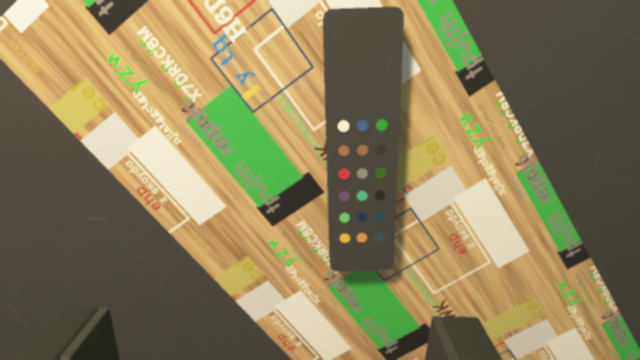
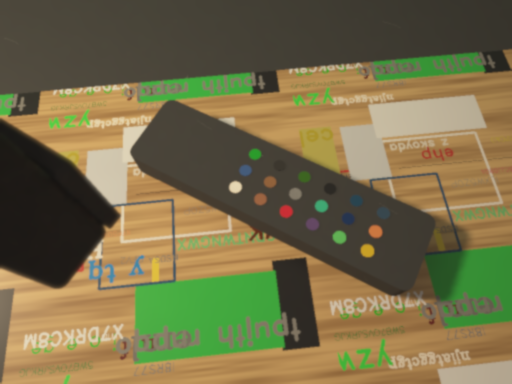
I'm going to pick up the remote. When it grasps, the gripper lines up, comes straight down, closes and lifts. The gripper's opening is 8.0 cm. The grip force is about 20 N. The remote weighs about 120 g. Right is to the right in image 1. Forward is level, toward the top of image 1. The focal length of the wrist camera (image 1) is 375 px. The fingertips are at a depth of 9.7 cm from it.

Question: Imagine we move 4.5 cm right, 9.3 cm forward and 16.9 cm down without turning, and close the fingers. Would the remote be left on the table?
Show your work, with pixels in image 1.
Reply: Open fingertips: (308, 4) and (442, 8)
Their height above the table: 0.6 cm
Way in: clear.
The fingers overlap it by 1.3 cm from their tips.
Width at the pads: 4.6 cm
Once gripped, the pads press on it head-on.
Weight: about 120 g
Center of mass: (360, 151), 8.5 cm horizontally from the middle of where it's gripped
The pads can hold that.
Answer: No

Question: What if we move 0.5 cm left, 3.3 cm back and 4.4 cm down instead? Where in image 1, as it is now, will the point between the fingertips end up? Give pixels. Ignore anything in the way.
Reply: (275, 326)

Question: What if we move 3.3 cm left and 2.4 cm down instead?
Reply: (178, 286)

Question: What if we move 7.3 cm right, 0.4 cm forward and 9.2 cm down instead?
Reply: (443, 194)

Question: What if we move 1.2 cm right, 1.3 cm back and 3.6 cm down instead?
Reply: (319, 298)

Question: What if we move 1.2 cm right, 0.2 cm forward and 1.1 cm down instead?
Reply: (320, 310)

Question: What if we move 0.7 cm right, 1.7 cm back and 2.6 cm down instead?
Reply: (304, 325)

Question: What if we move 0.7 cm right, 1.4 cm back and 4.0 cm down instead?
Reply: (306, 292)
